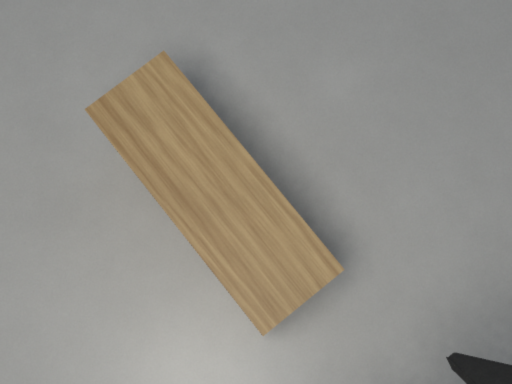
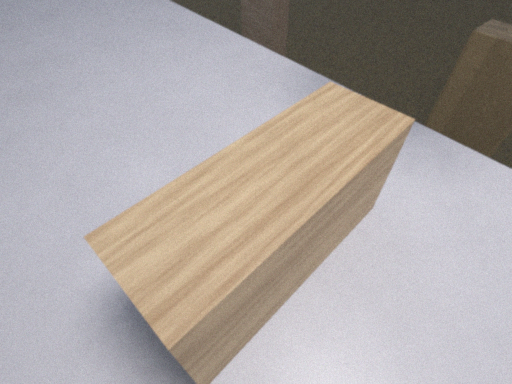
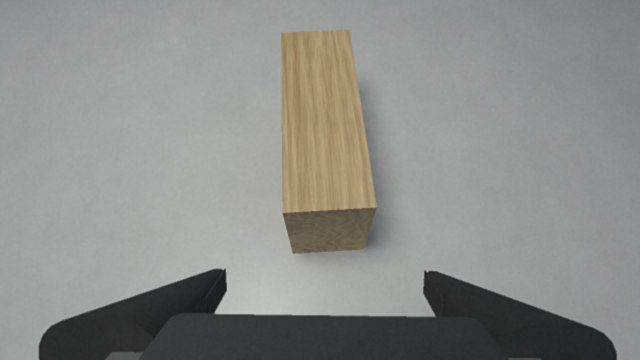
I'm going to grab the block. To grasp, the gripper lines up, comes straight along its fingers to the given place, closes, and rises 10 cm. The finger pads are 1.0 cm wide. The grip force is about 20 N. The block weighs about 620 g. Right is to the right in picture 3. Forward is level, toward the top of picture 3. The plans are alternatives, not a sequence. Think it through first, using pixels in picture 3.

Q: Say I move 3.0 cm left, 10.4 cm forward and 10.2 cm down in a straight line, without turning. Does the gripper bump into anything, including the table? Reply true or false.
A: Path of the gripper's tip: (324, 280) to (285, 179)
Height above the table: 16.4 cm to 6.2 cm
After 10.5 cm, a finger hits the block at (350, 203).
Answer: true

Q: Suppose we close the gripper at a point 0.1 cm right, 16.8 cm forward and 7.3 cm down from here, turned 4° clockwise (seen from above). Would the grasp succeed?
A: Open fingertips: (277, 90) and (372, 95)
Their height above the table: 9.0 cm
Way in: clear.
The fingers overlap it by 0.3 cm from their tips.
Width at the pads: 6.4 cm
Once gripped, the pads press on it about 10° from head-on.
Weight: about 620 g
Center of mass: (321, 139)
The pads can hold that.
Answer: Yes
